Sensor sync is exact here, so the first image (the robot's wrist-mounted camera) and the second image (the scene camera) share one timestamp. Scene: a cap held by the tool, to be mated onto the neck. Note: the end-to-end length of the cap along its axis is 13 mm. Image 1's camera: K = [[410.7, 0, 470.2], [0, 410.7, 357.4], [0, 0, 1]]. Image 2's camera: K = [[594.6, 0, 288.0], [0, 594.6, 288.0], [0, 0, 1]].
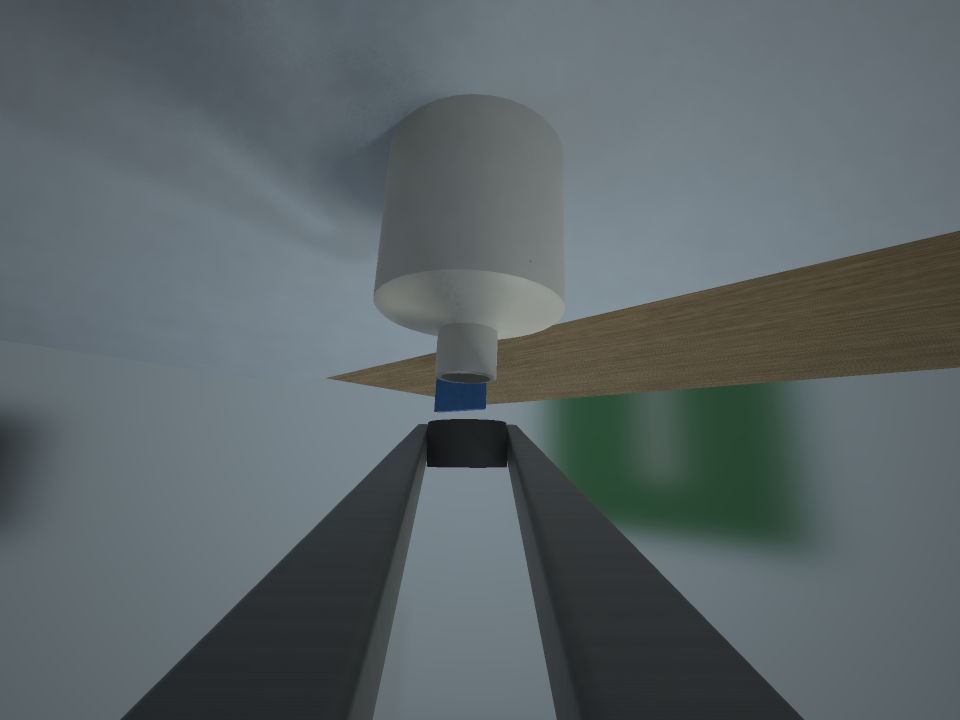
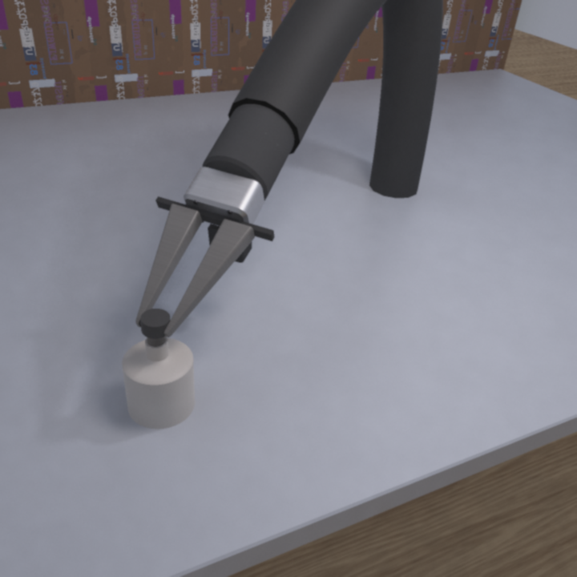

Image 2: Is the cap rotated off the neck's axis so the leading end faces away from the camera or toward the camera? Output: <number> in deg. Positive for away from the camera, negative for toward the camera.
+1
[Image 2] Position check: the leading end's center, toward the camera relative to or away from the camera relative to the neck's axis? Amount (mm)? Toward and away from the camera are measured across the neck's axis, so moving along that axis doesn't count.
toward, 2 mm
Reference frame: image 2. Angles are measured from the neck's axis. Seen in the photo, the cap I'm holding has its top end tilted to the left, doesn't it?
No
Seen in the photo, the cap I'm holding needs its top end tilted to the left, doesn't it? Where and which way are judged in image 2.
Yes
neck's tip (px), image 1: x=465, y=378
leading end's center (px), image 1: x=467, y=422
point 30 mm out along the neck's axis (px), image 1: x=460, y=478
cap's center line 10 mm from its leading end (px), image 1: x=467, y=455
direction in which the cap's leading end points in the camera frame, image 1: [0.01, -0.97, 0.24]
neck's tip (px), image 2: x=156, y=340
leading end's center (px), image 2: x=155, y=329
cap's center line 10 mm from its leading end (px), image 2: x=155, y=320
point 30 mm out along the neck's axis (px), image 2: x=154, y=313
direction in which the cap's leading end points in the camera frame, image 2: [-0.10, 0.80, 0.59]
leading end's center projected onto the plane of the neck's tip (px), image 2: x=156, y=341
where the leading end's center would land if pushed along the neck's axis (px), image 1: x=469, y=379
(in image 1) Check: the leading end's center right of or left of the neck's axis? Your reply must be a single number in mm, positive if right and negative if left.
+1
